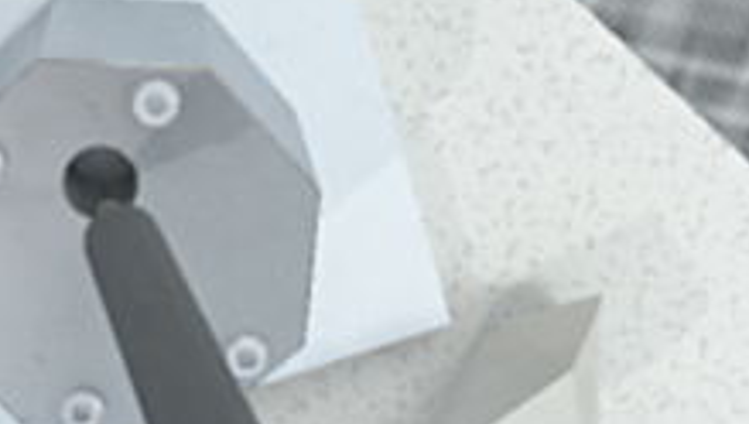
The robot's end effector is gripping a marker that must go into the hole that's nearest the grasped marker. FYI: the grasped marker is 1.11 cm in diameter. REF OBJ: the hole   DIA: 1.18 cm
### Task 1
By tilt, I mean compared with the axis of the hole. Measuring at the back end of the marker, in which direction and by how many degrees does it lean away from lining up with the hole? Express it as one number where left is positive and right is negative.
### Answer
-8°
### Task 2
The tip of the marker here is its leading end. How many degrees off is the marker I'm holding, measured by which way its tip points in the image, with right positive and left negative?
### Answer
-8°
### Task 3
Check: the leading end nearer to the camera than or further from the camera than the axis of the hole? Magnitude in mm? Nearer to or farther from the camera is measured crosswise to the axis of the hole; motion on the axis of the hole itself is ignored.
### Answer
1.4 mm further
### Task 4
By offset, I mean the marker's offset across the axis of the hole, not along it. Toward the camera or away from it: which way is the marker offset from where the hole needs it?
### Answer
Away
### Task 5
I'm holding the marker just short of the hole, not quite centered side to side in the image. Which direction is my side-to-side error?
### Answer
Rightward.
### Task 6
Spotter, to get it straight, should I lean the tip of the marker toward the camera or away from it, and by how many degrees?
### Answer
Toward the camera, 2°
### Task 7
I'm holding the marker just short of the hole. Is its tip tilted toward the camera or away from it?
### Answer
Away from the camera.
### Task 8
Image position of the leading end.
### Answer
(105, 202)
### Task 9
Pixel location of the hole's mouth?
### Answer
(100, 183)
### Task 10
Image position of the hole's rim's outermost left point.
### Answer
(62, 180)
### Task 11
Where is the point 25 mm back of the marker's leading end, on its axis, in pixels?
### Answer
(127, 254)
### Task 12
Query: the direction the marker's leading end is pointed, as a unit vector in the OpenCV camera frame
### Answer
[-0.15, -0.44, 0.88]
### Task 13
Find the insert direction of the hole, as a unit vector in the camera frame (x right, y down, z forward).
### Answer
[0.00, -0.46, 0.89]
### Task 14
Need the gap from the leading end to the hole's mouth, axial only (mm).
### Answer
4.7
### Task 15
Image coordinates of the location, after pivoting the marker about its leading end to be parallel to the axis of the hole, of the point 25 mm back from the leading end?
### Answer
(100, 258)
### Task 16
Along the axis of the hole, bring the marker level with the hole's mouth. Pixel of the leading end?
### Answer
(105, 192)
